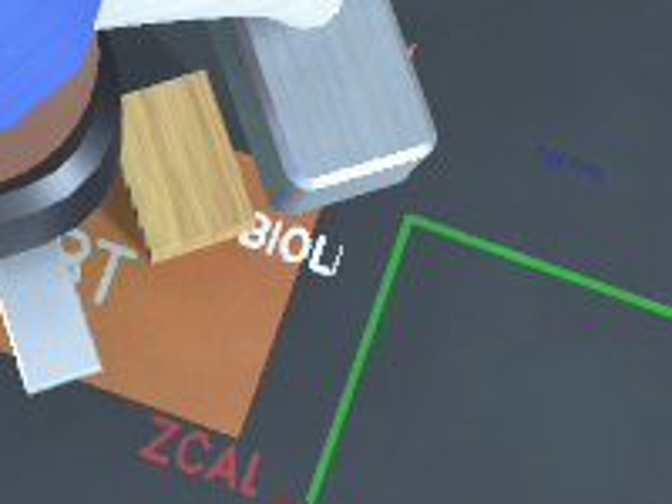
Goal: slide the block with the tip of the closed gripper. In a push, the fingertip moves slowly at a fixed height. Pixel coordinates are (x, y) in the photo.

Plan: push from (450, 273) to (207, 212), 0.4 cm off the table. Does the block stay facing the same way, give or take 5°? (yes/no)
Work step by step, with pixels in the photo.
In the photo, it goes mostly left.
The center of mass is at (178, 167).
The push's line passes below the center of mass.
Pushing left, below the center of mass, turns it clockwise.
Answer: no
